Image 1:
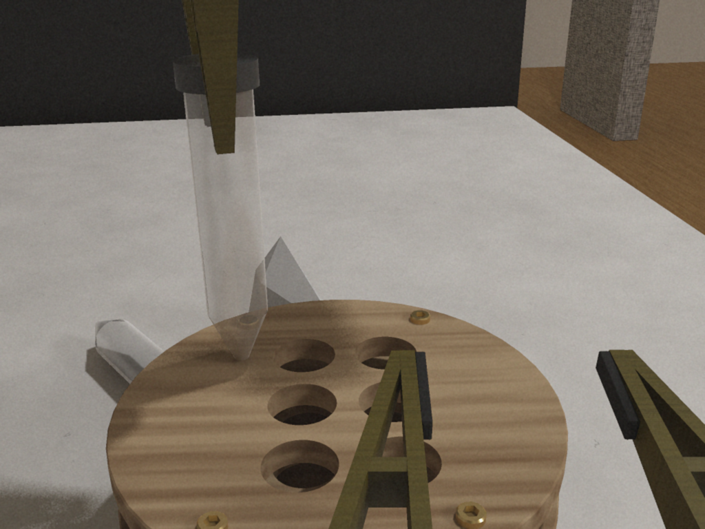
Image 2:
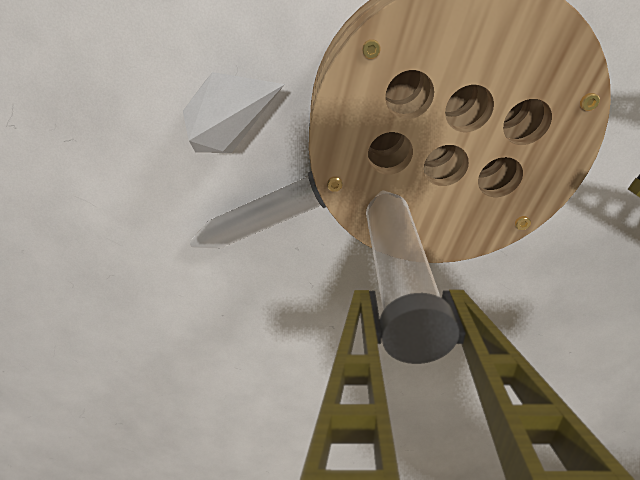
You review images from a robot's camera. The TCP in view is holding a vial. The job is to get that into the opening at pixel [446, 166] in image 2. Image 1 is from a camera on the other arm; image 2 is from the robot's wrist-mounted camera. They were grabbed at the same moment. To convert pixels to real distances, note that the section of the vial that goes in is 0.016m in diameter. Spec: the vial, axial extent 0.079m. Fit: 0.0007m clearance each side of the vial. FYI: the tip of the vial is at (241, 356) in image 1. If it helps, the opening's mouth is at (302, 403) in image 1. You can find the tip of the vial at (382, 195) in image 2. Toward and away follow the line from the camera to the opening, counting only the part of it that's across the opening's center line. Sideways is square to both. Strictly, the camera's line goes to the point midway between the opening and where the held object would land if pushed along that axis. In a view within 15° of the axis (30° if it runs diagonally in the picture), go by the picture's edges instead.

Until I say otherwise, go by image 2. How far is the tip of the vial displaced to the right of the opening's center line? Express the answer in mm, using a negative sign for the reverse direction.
-27
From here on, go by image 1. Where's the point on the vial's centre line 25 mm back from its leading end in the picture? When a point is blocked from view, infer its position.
(234, 274)
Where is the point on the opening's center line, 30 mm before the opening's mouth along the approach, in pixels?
(297, 297)
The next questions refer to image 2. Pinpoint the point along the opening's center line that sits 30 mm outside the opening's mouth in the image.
(467, 201)
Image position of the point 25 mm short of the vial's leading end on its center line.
(391, 226)
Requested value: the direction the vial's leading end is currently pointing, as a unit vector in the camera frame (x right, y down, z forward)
[0.02, -0.53, 0.84]
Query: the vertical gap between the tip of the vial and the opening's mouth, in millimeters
1 mm
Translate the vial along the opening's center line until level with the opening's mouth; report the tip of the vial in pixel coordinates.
(382, 193)
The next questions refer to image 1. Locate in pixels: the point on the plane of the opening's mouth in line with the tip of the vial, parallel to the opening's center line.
(242, 360)
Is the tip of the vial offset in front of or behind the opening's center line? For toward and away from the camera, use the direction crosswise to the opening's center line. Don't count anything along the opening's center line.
behind
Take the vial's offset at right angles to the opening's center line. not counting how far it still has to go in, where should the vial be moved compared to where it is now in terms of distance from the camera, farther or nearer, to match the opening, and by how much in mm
nearer, 22 mm
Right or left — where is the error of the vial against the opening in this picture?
Left
